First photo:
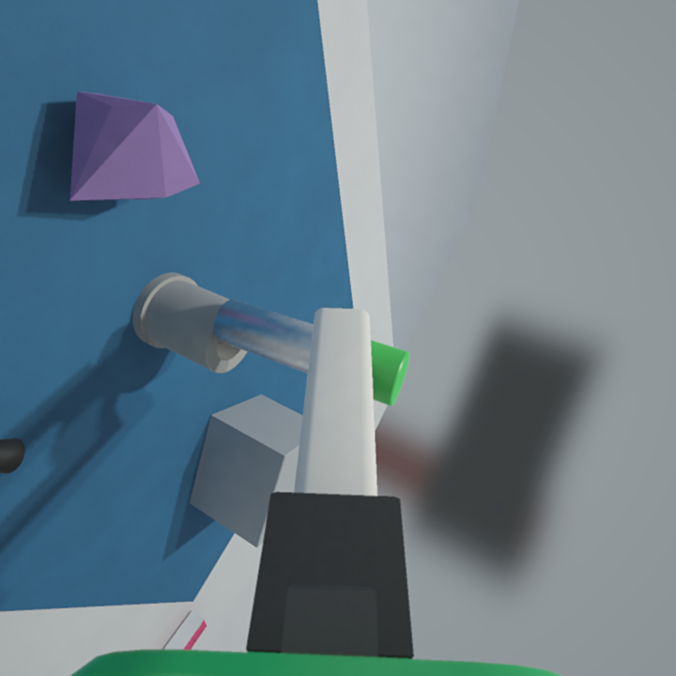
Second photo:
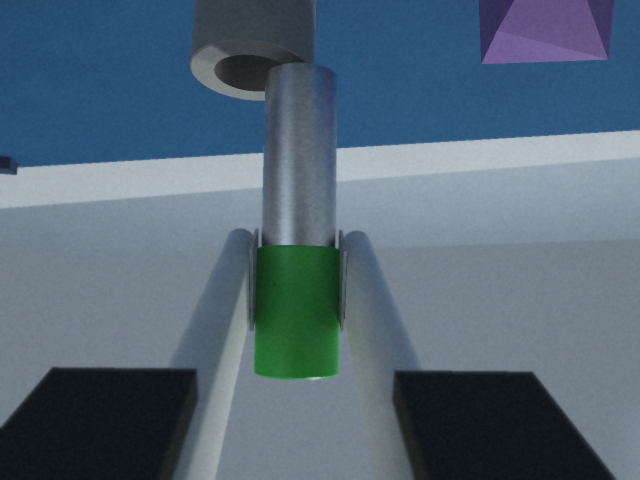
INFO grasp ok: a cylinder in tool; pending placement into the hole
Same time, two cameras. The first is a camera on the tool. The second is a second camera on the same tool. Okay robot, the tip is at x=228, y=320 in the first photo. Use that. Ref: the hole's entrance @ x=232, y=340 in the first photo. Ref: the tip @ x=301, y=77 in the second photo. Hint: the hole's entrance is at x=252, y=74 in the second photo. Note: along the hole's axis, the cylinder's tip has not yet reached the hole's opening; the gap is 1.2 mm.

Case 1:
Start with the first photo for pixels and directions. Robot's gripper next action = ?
Swing the cylinder's tail end 4.7° down in the image and 2.1° towards the camera, pivoting on its tip. Shift the cylinder 7 mm down in the image and 11 mm away from the camera. Then guide it straight in.
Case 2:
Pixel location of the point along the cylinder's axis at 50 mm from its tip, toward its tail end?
x=336, y=357
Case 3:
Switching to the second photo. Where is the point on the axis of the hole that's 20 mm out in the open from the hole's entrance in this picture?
x=248, y=146
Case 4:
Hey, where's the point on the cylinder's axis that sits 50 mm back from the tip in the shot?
x=298, y=269
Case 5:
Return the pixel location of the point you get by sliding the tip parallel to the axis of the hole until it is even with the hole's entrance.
x=301, y=73
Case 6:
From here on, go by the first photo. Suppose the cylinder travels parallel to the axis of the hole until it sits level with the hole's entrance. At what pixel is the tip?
x=225, y=319
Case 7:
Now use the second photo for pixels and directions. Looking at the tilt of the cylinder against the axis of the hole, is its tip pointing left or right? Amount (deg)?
left, 1.5°
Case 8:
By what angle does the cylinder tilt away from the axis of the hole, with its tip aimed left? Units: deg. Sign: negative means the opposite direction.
1.5
